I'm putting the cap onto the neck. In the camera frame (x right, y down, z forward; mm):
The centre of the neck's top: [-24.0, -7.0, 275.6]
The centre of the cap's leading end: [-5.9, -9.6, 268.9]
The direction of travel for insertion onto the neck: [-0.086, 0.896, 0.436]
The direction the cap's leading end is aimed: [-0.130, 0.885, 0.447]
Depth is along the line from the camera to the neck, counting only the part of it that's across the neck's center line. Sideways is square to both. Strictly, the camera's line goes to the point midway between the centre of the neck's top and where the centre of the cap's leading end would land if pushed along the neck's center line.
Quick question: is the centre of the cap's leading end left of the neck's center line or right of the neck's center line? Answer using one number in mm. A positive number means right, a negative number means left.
17.5
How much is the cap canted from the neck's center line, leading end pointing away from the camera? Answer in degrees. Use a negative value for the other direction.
1
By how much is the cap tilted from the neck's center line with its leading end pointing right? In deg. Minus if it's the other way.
-3
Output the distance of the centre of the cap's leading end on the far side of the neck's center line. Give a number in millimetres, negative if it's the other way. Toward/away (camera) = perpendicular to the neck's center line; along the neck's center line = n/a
-5.3
